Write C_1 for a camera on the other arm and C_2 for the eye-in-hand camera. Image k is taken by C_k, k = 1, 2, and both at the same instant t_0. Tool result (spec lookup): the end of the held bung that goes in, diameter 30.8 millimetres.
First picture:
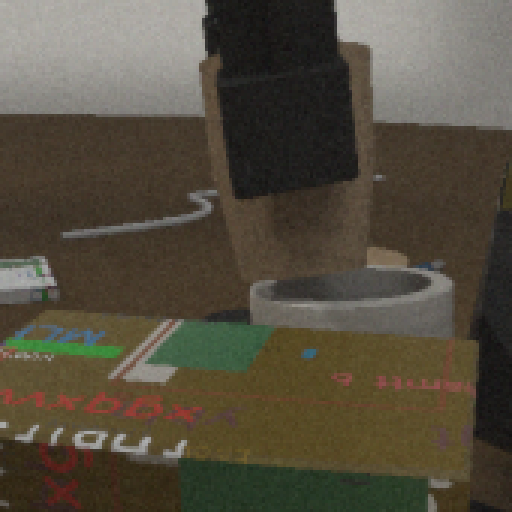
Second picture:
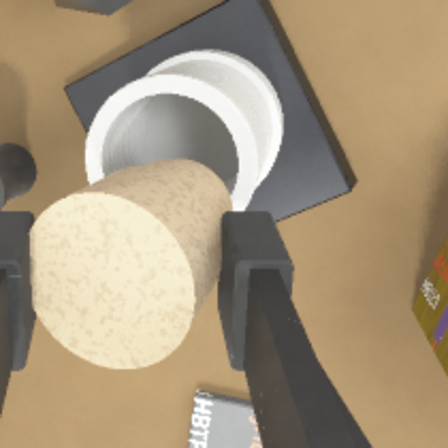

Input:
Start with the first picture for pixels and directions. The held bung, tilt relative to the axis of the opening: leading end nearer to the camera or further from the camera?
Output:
Nearer
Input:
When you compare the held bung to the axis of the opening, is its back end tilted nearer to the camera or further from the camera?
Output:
Further
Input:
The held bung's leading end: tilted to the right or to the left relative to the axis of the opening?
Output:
Right
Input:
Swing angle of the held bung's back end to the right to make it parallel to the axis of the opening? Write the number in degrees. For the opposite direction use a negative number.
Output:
4
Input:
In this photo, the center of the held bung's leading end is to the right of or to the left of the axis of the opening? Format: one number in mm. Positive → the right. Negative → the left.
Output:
-8.8
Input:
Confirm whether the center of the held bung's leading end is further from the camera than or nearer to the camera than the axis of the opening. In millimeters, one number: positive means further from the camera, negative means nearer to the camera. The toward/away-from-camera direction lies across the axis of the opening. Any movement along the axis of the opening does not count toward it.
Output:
-5.5
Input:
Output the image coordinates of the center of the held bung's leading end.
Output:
(304, 273)
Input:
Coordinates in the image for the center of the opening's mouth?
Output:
(351, 283)
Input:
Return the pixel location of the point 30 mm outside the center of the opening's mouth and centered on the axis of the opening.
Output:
(347, 128)
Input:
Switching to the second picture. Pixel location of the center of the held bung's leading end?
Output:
(182, 209)
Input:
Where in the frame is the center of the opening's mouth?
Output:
(168, 162)
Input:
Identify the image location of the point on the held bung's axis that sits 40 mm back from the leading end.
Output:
(106, 281)
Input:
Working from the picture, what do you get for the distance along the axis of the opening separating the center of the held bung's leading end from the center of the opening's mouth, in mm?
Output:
3.5 mm
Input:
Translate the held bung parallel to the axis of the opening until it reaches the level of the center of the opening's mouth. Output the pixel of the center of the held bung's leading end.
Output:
(185, 205)
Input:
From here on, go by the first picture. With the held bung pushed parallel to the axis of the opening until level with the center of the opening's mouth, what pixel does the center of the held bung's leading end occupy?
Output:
(305, 291)
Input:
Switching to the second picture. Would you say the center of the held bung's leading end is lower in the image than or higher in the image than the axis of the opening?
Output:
Lower
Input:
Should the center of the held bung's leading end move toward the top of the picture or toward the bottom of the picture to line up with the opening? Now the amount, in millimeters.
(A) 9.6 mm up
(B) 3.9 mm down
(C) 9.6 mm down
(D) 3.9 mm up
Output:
A
